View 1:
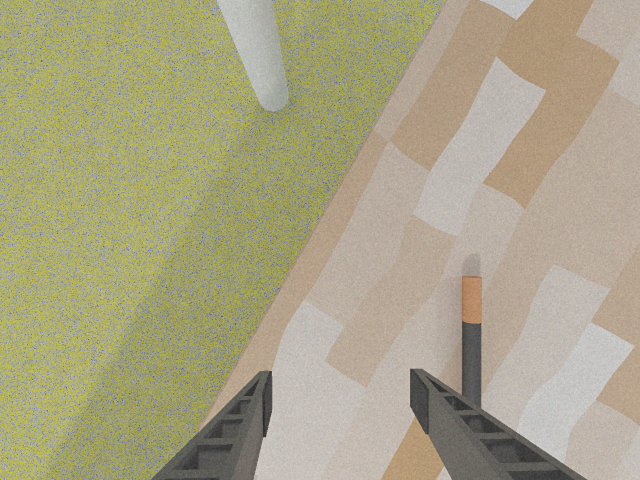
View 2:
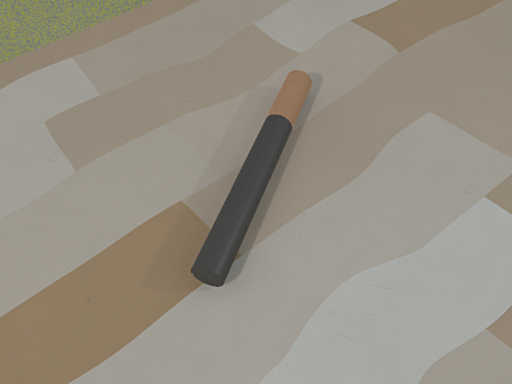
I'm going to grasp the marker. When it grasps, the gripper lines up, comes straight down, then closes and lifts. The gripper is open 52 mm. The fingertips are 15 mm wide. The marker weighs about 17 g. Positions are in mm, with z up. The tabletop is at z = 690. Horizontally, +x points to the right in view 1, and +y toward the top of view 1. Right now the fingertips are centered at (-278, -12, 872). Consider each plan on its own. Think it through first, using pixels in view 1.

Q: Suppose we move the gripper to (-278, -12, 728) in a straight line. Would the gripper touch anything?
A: Path of the gripper's tip: (341, 388) to (326, 306)
Height above the table: 182 mm to 38 mm
Nothing is in the way.
Answer: No

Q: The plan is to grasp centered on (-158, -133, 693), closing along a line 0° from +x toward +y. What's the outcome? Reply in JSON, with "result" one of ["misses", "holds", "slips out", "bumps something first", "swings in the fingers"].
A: Open fingertips: (427, 429) and (483, 427)
Their height above the table: 3 mm
Way in: clear.
The fingers overlap it by 13 mm from their tips.
Width at the pads: 16 mm
Once gripped, the pads press on it head-on.
Weight: about 17 g
Center of mass: (471, 353), 68 mm horizontally from the middle of where it's gripped
The pads can hold that.
Answer: {"result": "holds"}
